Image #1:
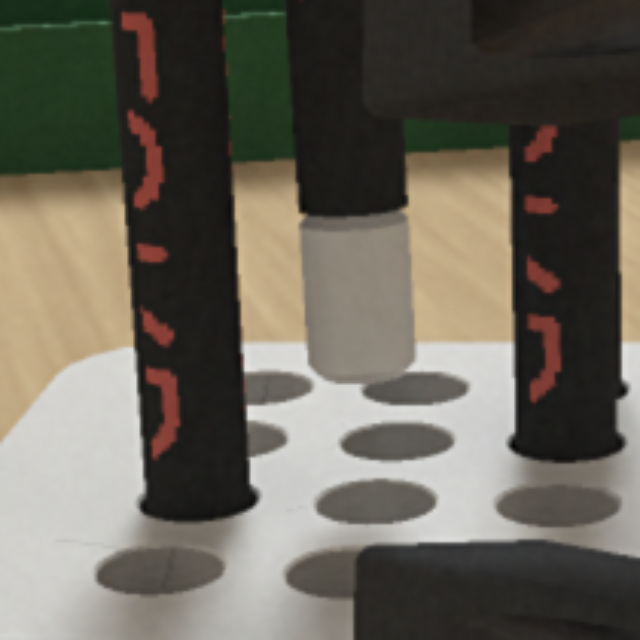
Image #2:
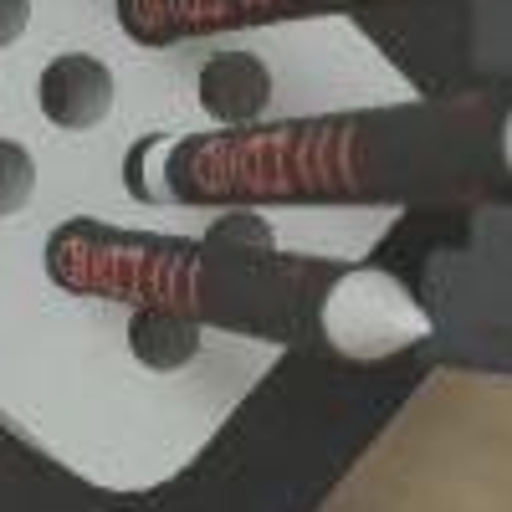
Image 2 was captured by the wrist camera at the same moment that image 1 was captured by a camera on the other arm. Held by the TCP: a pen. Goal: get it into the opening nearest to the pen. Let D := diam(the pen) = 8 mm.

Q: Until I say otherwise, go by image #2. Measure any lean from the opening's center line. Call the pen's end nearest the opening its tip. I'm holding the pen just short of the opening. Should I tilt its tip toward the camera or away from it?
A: Toward the camera.
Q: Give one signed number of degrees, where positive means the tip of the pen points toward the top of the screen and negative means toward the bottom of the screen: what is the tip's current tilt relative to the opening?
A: -2
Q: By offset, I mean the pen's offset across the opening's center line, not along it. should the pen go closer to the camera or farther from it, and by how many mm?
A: farther from the camera, 1.0 mm
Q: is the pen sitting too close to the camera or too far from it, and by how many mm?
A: too close to the camera, 1.0 mm
